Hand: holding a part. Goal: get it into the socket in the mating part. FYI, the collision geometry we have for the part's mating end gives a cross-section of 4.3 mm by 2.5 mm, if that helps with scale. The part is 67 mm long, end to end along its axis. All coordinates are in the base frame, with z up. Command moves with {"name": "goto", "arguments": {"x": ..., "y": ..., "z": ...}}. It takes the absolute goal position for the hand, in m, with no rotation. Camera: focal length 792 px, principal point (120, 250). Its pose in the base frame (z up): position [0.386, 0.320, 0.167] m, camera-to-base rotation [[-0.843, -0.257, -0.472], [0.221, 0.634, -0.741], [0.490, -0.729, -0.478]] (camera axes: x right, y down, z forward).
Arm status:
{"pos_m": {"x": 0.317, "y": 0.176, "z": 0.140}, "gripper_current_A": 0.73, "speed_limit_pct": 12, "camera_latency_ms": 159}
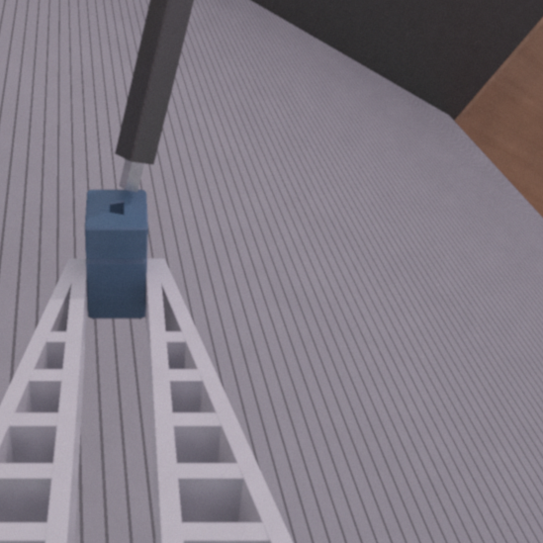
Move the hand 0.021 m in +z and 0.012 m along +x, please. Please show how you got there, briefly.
Now at {"x": 0.317, "y": 0.176, "z": 0.140}
Move by {"x": 0.012, "y": 0.000, "z": 0.021}
x: 0.317 + 0.012 = 0.329
y: 0.176 + 0.000 = 0.176
z: 0.140 + 0.021 = 0.161
Final answer: {"name": "goto", "arguments": {"x": 0.329, "y": 0.176, "z": 0.161}}

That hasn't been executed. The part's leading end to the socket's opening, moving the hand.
{"name": "goto", "arguments": {"x": 0.320, "y": 0.181, "z": 0.138}}
